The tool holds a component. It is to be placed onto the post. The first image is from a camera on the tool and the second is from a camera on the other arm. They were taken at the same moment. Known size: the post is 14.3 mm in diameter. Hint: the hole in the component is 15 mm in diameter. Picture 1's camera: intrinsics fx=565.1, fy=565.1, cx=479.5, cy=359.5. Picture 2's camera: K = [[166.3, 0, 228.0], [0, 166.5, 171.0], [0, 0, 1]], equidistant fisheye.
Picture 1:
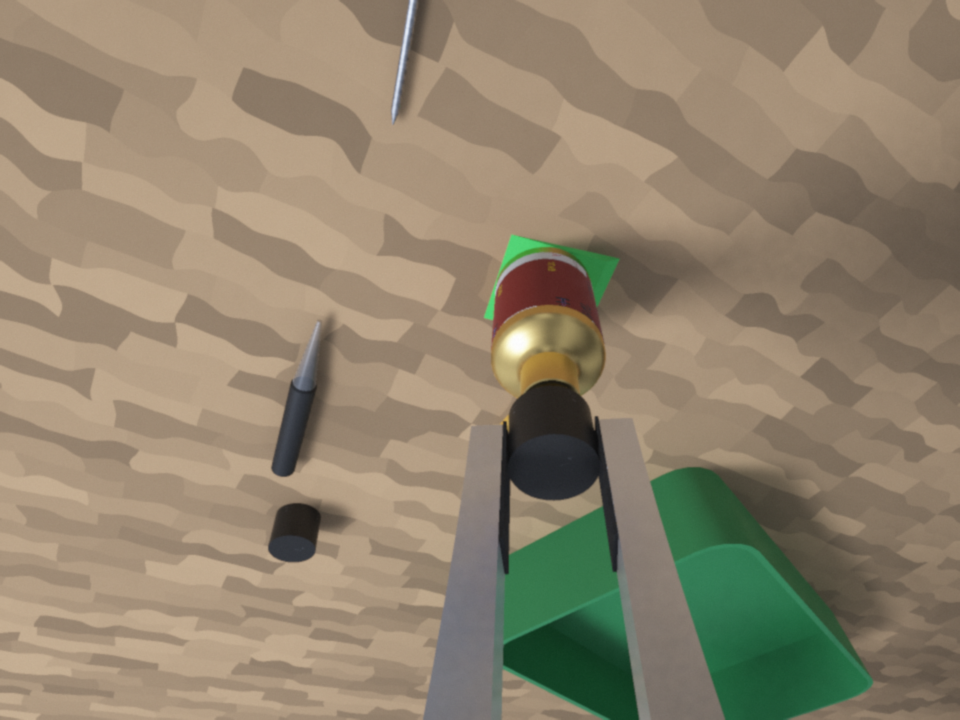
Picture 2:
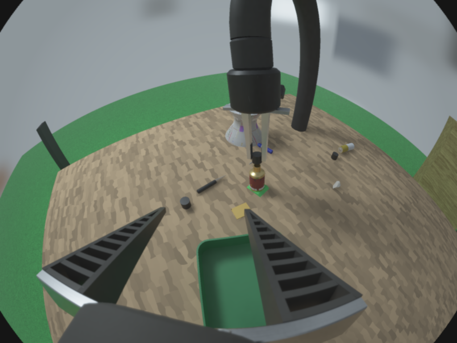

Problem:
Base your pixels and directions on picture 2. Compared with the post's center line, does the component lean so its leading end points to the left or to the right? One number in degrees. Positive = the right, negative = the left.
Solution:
-1
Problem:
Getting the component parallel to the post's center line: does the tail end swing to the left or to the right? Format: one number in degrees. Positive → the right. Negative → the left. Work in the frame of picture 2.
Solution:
-1
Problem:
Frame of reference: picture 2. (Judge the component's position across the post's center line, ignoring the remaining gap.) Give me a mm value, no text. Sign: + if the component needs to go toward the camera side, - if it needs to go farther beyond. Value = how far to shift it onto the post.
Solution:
1.6
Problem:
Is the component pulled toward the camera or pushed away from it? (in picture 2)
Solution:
pushed
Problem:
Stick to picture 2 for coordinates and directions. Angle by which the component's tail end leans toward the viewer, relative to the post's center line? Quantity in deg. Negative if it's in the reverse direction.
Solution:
-1
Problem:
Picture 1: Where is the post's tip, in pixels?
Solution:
(550, 402)
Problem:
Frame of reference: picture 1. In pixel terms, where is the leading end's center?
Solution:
(549, 418)
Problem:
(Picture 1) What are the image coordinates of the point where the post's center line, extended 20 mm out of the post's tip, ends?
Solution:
(554, 464)
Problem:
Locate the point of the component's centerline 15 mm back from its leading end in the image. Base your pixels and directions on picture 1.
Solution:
(553, 465)
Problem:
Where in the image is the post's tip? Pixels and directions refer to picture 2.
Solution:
(257, 165)
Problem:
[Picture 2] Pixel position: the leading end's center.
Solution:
(256, 161)
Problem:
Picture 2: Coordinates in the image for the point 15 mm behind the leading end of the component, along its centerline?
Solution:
(257, 154)
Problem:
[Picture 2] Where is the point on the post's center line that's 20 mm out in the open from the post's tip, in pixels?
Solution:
(256, 156)
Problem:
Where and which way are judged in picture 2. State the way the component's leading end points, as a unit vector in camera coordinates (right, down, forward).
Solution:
[0.09, 0.78, 0.62]
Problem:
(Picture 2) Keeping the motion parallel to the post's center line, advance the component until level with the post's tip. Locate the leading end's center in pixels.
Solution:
(257, 164)
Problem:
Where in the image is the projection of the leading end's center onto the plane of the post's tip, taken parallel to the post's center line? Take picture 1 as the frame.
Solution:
(548, 397)
